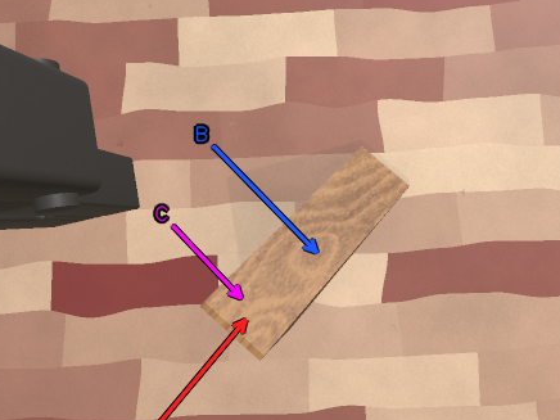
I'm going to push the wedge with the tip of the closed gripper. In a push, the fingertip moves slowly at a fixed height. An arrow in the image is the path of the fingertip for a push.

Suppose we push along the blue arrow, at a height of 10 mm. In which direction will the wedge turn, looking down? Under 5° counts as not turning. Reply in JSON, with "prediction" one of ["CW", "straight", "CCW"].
{"prediction": "CW"}
